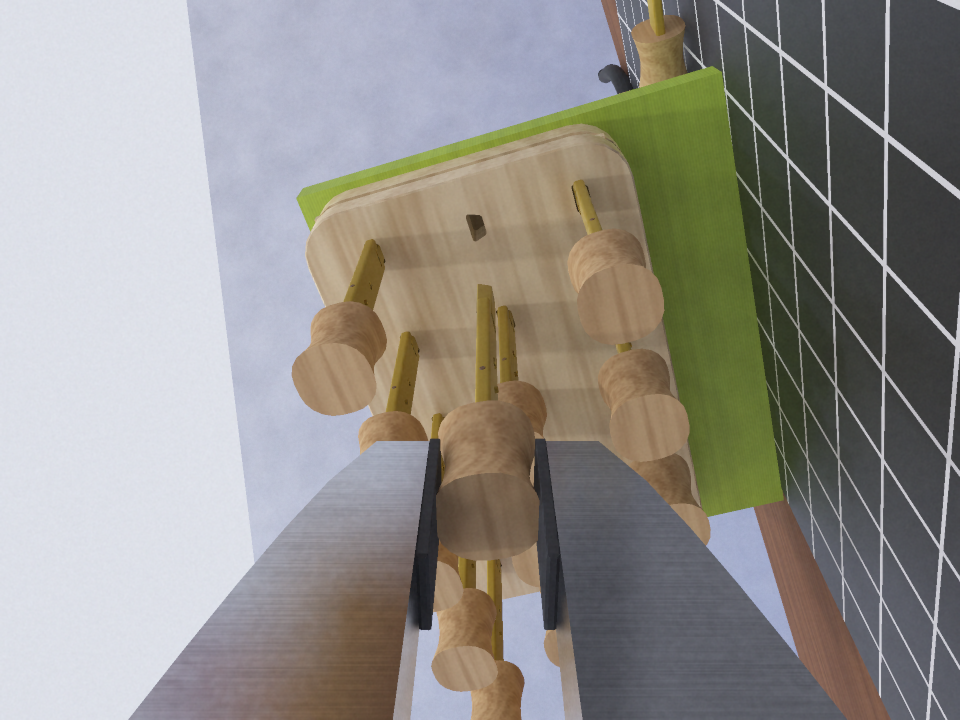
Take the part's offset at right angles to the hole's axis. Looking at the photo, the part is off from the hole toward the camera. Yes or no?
No

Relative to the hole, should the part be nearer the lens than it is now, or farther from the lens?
Nearer

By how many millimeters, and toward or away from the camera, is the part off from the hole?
3.9 mm away from the camera.

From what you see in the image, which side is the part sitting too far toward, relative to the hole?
The right

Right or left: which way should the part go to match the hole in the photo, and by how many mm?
Left, 2.1 mm

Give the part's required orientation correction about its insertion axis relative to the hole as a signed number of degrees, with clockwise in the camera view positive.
-6.2°

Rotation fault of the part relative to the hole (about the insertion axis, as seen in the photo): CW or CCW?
CW
